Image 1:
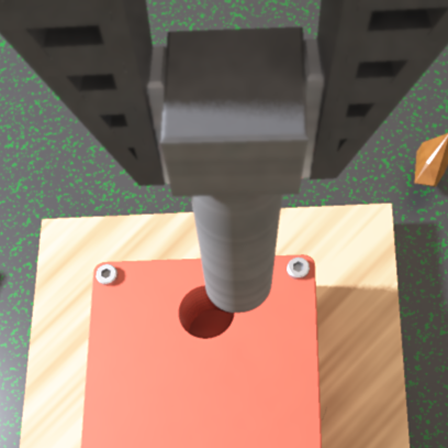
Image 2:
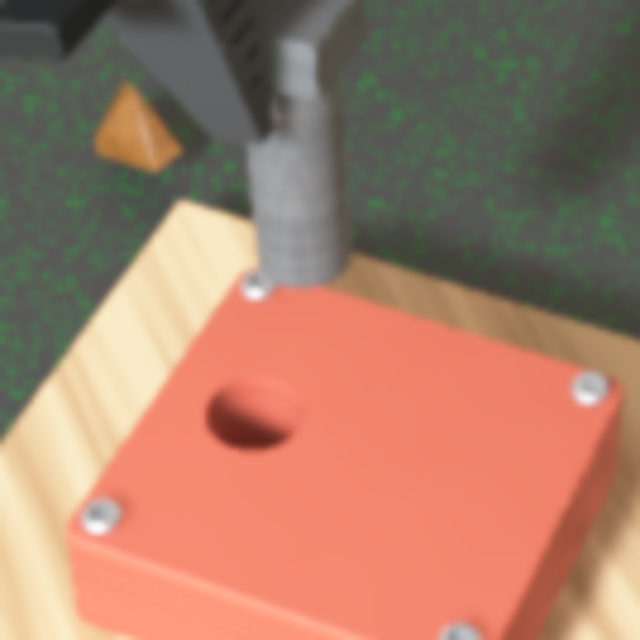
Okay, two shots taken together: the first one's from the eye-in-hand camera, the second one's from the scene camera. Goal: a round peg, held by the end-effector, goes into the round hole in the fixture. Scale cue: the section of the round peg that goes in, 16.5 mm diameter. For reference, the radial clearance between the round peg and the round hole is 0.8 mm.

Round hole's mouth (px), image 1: (206,311)
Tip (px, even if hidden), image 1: (238,285)
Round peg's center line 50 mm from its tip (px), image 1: (235,112)
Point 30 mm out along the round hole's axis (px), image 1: (191,265)
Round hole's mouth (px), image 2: (254,414)
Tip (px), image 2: (304,263)
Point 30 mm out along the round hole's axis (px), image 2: (248,294)
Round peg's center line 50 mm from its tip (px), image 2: (287,29)
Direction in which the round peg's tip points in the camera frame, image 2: [0.03, 0.82, 0.57]
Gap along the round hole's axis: 28.9 mm
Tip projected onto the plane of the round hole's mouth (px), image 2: (308,378)
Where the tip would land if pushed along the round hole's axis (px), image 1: (243,326)

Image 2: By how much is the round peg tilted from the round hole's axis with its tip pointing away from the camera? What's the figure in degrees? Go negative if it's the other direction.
-4

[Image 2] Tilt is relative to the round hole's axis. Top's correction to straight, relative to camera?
4° toward the camera.

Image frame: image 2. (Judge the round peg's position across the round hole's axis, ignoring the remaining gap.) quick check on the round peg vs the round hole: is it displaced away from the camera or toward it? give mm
away from the camera, 8.1 mm

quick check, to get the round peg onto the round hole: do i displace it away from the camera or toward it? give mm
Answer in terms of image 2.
toward the camera, 8.1 mm

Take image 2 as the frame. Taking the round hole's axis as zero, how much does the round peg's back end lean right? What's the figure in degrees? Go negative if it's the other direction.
-2
